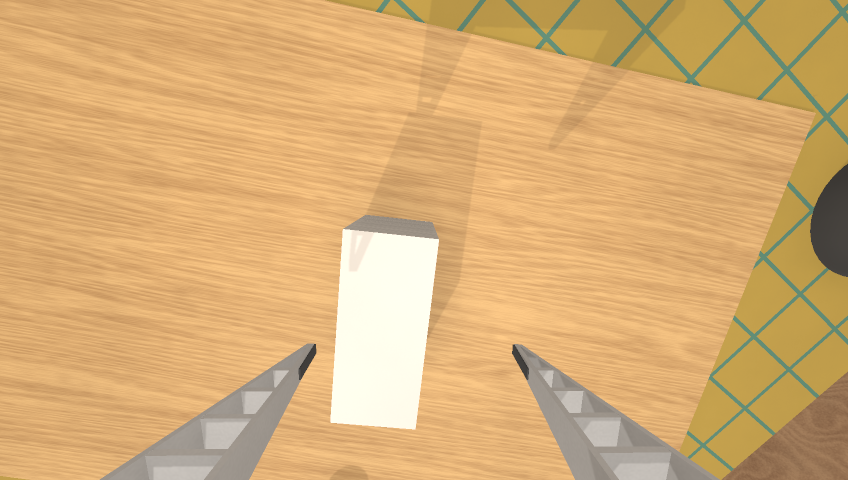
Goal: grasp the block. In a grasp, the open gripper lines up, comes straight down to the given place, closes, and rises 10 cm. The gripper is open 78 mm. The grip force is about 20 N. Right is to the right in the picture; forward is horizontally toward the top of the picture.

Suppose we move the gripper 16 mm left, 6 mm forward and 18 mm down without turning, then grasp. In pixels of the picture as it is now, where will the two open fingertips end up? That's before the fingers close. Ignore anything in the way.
(293, 315) and (467, 316)

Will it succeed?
No.

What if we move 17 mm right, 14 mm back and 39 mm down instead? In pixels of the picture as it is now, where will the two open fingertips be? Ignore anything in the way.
(374, 333) and (520, 334)

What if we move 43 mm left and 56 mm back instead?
(223, 469) and (407, 468)

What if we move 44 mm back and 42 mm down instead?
(345, 381) and (485, 381)

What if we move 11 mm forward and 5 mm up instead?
(309, 329) and (518, 329)

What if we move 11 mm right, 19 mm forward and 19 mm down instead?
(353, 285) and (527, 286)

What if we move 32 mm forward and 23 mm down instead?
(327, 255) and (500, 257)

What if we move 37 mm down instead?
(339, 310) and (490, 310)

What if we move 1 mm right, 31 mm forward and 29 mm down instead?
(334, 255) and (499, 257)
